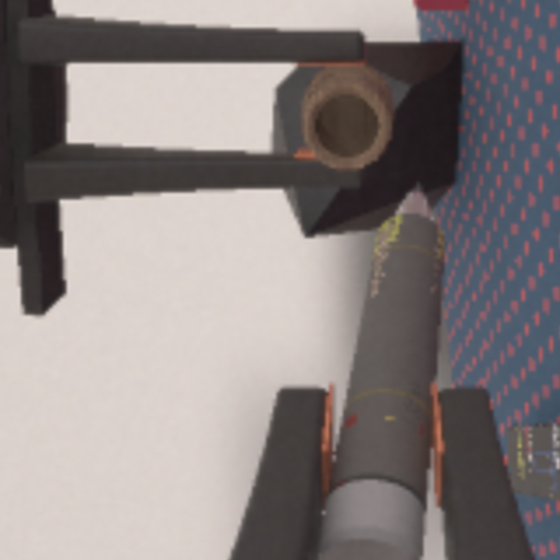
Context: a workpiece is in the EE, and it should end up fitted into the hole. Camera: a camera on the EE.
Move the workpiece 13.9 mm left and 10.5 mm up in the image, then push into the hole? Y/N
No. Swing the workpiece's back end 7° right and 16° up in the image, pivoting on its leading end. Then make that move, and slide it straight in.
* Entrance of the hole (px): (347, 127)
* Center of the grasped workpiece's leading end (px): (417, 186)
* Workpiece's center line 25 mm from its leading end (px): (409, 253)
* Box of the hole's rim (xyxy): [315, 95, 378, 158]
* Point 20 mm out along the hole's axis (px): (345, 143)
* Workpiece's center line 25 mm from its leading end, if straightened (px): (427, 217)
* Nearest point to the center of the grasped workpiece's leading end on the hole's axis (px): (346, 133)
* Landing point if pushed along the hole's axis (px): (415, 177)
